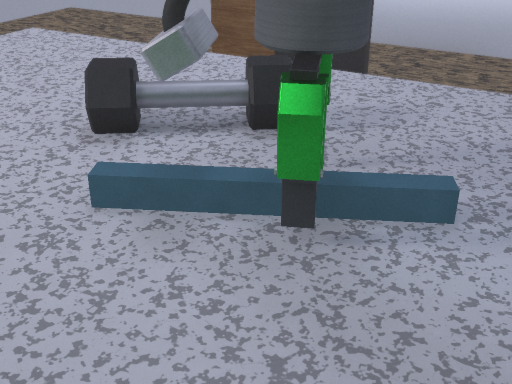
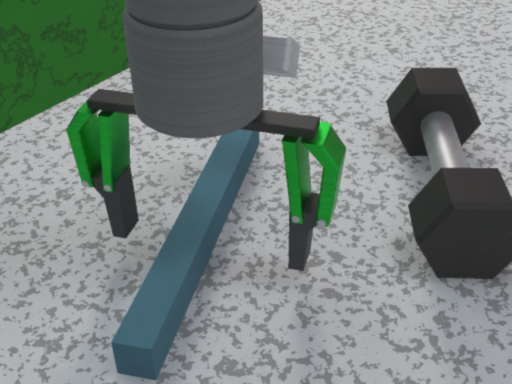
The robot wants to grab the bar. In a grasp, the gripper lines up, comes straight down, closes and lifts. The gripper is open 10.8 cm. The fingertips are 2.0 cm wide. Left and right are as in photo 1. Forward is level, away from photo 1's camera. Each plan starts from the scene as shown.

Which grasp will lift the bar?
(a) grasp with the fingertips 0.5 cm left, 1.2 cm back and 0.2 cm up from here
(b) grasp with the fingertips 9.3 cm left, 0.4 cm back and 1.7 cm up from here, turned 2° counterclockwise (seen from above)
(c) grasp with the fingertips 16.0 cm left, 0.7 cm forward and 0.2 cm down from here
(a)
